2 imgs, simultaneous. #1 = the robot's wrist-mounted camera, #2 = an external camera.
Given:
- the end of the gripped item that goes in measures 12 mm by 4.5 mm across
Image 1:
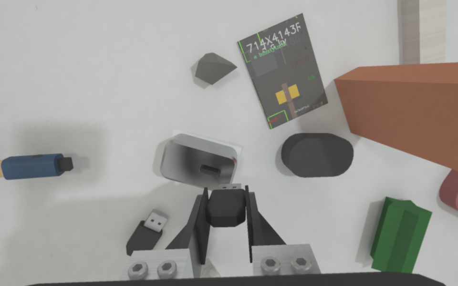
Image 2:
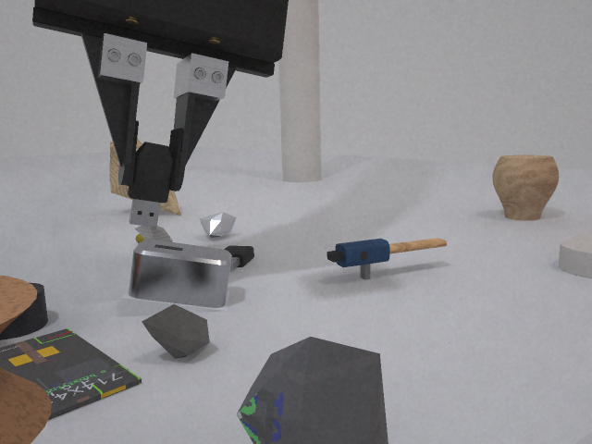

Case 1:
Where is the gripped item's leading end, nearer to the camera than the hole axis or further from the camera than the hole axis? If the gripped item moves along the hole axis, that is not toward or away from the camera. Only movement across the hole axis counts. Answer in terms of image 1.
Further
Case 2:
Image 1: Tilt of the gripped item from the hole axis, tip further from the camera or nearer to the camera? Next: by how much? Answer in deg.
Further, 1 degree
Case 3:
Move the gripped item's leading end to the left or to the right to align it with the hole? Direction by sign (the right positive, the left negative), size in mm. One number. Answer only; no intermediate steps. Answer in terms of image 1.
-12.8
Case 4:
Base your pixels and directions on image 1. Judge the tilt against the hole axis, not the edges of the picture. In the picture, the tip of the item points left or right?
right
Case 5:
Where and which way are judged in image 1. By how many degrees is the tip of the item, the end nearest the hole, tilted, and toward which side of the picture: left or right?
3° to the right
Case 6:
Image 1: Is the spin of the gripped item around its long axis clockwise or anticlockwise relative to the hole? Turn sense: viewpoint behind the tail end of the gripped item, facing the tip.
Anticlockwise
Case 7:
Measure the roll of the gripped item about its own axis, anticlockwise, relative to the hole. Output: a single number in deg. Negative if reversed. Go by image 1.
20
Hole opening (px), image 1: (210, 170)
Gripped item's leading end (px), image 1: (230, 187)
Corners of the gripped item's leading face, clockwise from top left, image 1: (219, 183), (241, 183), (241, 190), (220, 191)
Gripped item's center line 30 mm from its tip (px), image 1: (225, 213)
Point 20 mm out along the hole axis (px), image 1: (206, 183)
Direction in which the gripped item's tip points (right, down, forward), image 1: [0.08, -0.20, 0.98]
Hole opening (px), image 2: (168, 247)
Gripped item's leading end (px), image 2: (142, 224)
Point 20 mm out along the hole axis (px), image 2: (174, 204)
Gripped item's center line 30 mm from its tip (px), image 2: (154, 160)
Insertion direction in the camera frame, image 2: [-0.16, 0.97, 0.17]
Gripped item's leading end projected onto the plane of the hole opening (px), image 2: (140, 242)
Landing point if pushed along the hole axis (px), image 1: (230, 181)
